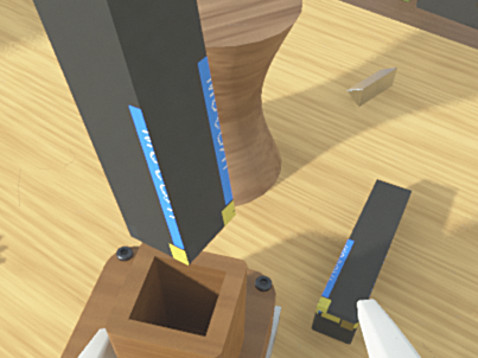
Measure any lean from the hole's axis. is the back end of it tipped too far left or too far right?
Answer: left
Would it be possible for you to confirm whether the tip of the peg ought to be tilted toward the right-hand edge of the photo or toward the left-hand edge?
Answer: It ought to be tilted toward the left-hand edge.
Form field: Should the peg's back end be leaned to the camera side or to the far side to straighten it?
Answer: The back end should be leaned 7° to the camera side.
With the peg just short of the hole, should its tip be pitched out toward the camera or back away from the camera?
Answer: Back away from the camera
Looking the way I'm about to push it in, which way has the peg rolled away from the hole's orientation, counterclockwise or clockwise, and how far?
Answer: Clockwise, 21°.
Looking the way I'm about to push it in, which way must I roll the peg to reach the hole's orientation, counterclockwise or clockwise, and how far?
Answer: Counterclockwise, 21°.
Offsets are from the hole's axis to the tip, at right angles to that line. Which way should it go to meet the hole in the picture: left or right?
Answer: Left
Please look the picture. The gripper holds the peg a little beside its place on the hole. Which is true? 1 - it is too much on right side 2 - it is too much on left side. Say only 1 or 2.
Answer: 1
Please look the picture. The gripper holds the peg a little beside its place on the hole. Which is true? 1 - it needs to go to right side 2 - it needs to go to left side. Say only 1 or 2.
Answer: 2
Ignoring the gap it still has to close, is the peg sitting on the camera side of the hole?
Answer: No
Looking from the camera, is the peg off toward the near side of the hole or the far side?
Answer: Far side
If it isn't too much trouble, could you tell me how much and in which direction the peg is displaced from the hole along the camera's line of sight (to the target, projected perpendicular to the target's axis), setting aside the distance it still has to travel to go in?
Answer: 5.4 mm away from the camera
